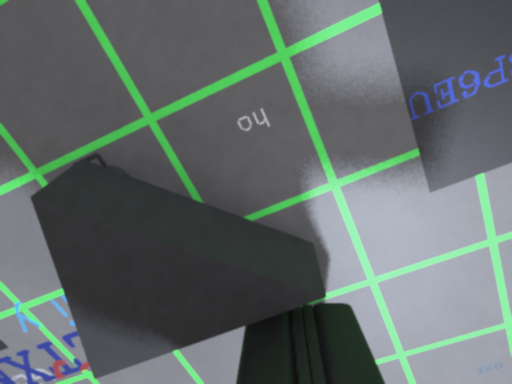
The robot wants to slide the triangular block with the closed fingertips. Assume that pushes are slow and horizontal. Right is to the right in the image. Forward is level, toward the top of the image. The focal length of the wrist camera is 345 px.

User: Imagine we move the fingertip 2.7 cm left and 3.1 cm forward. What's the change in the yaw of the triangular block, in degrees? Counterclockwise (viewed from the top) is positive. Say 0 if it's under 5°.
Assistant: 63

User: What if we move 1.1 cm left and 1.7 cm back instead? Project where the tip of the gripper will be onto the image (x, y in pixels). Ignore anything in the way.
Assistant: (254, 381)
